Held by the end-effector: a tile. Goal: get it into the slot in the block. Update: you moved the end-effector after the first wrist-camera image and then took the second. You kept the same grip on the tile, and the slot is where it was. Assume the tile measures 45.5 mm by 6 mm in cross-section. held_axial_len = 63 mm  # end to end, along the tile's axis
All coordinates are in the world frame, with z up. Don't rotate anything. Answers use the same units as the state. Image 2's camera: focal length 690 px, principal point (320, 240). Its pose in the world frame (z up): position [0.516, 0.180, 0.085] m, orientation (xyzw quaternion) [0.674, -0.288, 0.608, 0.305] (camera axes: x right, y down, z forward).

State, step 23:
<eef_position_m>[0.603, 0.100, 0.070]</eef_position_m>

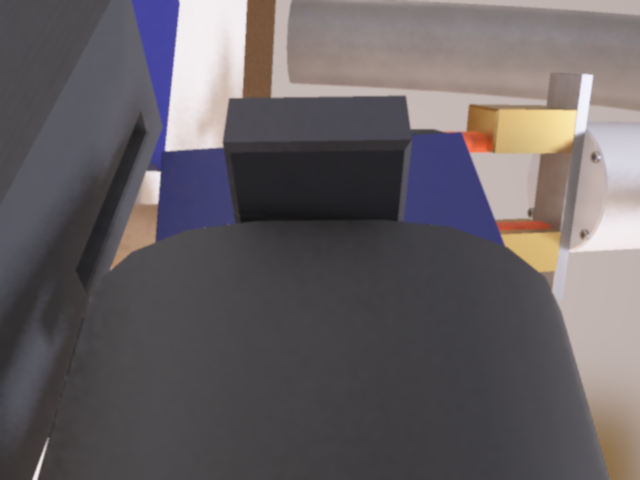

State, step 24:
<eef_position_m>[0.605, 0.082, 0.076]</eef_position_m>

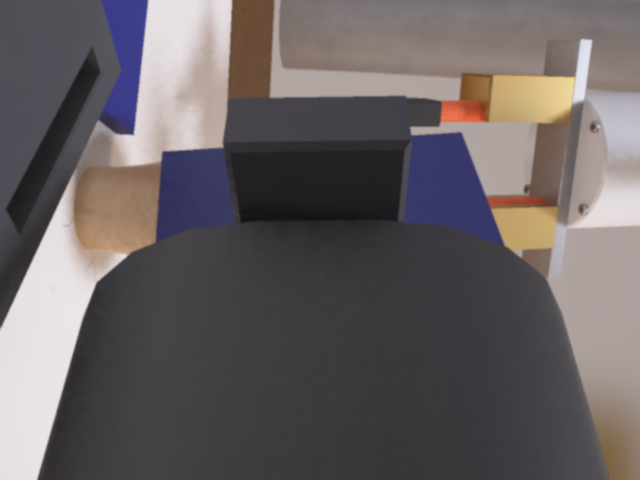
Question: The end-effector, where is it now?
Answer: [0.605, 0.082, 0.076]
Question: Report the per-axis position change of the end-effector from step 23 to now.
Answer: [0.002, -0.018, 0.006]
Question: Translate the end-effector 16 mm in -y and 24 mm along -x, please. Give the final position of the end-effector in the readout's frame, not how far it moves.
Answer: [0.581, 0.066, 0.076]
